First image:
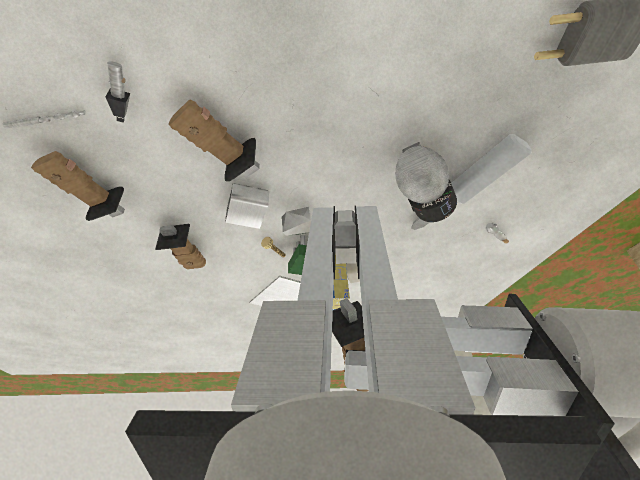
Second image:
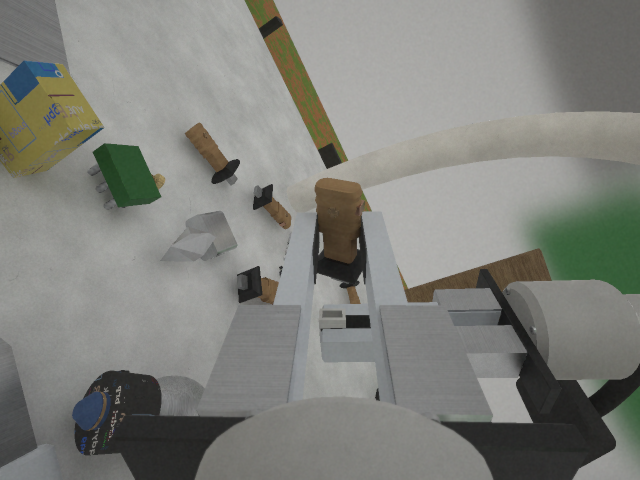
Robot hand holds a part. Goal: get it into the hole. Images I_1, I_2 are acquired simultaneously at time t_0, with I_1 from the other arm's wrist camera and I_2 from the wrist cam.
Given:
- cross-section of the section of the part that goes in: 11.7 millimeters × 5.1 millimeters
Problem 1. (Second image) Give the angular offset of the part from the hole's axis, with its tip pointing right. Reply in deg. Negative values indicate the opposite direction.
1
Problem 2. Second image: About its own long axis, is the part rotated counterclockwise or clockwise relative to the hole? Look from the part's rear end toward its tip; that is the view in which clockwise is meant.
clockwise
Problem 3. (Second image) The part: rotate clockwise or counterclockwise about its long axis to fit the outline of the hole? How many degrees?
counterclockwise, 24°
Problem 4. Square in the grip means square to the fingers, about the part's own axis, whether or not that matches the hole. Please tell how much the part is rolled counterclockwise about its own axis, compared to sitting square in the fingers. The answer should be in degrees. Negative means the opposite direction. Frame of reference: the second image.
-24
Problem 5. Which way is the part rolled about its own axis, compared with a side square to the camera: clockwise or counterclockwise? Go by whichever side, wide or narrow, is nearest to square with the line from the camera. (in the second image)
clockwise
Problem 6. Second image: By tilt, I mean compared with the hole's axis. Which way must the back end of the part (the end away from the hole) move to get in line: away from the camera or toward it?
Away from the camera
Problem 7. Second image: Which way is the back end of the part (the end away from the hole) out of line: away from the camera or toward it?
Toward it
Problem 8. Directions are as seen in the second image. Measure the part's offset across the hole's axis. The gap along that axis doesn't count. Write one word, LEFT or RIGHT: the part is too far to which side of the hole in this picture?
RIGHT
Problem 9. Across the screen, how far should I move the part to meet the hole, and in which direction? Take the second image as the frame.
6.3 mm to the left
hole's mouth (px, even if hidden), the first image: [345, 255]
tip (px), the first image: [347, 304]
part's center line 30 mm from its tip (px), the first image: [353, 342]
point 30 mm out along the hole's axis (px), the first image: [347, 298]
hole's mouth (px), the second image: [332, 314]
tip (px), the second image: [341, 278]
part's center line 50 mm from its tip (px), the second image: [338, 208]
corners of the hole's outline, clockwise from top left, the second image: [322, 310], [342, 310], [342, 317], [322, 317]
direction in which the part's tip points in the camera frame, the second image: [0.07, 0.79, 0.61]
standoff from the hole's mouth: 29.3 mm
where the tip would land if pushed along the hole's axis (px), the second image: [342, 314]
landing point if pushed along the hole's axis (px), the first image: [346, 261]
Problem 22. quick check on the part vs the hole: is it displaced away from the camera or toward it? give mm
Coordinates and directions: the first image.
toward the camera, 6.3 mm
